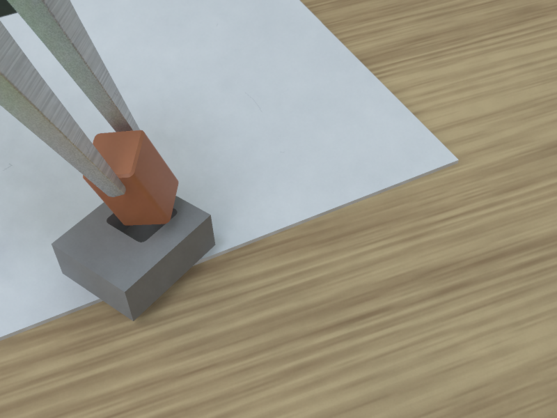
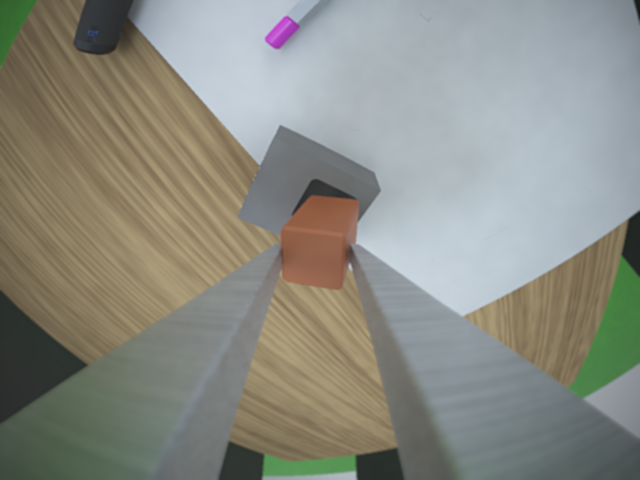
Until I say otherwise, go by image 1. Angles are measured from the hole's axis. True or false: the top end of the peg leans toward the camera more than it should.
True

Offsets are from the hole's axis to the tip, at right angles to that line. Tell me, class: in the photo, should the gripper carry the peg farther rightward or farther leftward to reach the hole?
It should carry it farther leftward.

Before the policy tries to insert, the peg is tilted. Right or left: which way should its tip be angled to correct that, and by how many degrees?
Left, 16 degrees

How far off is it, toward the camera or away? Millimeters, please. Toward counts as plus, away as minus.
-2.1 mm

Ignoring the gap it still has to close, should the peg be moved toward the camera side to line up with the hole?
Yes

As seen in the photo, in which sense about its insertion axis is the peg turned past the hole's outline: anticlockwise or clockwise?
anticlockwise

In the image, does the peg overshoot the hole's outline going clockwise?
No.
